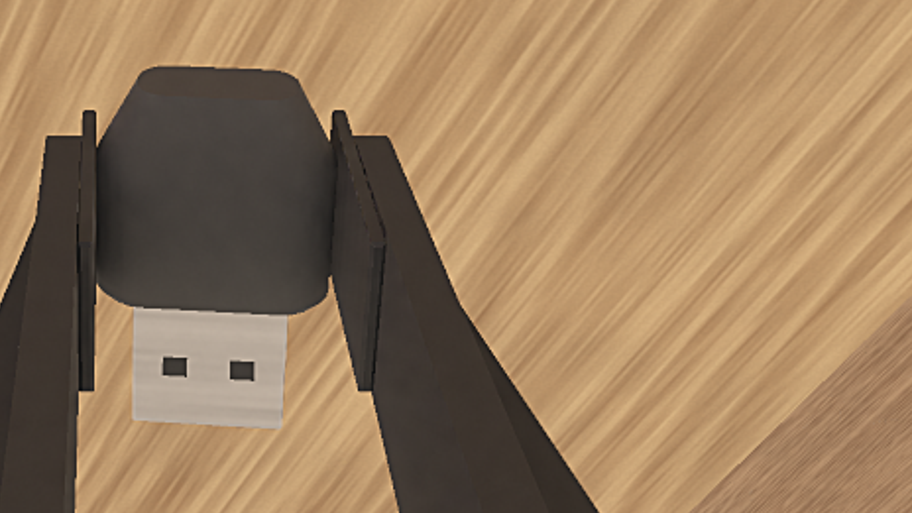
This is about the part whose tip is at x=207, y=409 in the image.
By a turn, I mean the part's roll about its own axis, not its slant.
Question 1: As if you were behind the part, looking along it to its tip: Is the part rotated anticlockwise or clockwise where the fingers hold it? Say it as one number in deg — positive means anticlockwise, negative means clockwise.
-6

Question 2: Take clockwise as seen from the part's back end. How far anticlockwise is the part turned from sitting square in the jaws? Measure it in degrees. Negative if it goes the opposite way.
-6

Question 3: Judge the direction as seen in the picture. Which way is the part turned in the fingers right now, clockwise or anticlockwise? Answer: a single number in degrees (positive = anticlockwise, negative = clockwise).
-6

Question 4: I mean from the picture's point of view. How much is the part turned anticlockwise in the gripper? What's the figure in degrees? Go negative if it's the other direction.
-6
